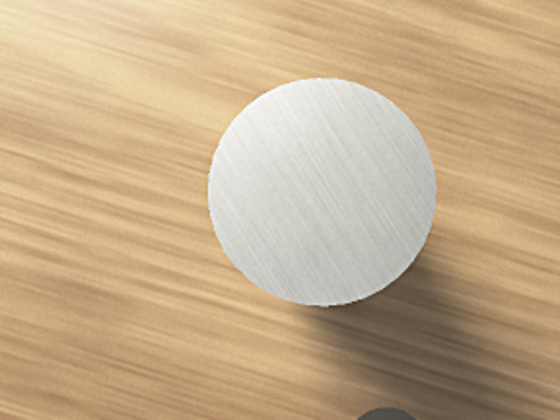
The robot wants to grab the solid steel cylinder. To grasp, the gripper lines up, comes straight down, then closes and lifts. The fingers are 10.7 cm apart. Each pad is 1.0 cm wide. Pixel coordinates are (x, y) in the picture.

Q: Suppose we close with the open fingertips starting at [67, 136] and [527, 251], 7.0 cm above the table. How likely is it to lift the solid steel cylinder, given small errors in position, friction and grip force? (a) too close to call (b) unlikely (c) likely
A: c
